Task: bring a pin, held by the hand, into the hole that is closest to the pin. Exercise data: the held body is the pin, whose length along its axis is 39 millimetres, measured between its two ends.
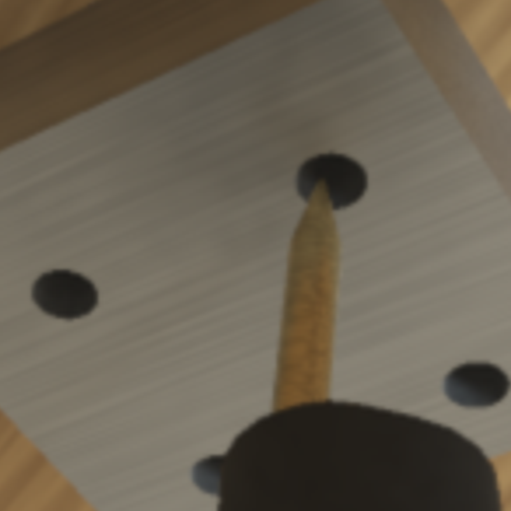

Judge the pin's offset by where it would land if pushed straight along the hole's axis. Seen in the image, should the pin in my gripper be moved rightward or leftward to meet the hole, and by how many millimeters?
Rightward, 0.6 mm

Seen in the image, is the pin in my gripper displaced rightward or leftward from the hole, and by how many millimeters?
Leftward, 0.6 mm

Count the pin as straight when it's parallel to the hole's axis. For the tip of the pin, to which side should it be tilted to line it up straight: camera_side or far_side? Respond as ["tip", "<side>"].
["tip", "far_side"]

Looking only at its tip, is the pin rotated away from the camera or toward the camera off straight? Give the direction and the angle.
Toward the camera, 13.9°

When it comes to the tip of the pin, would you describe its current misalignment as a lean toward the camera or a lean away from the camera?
Toward

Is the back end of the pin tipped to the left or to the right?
left
